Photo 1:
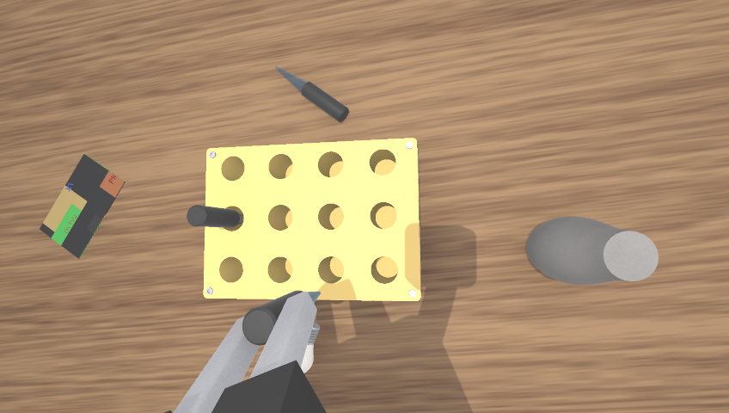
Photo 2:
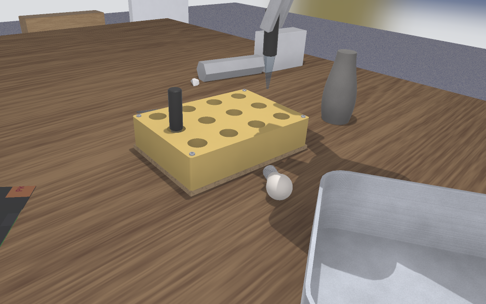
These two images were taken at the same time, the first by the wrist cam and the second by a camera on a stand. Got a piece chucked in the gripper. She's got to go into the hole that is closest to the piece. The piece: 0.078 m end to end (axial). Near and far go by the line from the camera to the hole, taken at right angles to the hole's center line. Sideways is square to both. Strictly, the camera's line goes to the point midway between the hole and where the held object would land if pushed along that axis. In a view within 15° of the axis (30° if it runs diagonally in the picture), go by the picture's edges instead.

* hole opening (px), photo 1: (331, 269)
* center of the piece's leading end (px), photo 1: (318, 293)
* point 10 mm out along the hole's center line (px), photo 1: (327, 271)
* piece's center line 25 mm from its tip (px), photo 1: (305, 300)
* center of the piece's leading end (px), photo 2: (267, 88)
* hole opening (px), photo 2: (256, 124)
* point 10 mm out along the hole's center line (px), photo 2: (257, 115)
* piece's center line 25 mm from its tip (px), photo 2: (269, 64)
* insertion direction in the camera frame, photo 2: [-0.05, 0.88, 0.47]
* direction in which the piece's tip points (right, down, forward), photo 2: [-0.04, 0.88, 0.47]
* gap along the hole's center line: 43 mm
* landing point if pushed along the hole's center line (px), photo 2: (264, 126)
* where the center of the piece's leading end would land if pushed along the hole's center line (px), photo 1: (335, 282)
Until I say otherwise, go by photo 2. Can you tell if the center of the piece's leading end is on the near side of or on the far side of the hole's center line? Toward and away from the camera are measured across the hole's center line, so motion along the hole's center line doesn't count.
near side
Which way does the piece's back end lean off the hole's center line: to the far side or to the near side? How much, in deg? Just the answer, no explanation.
0 deg
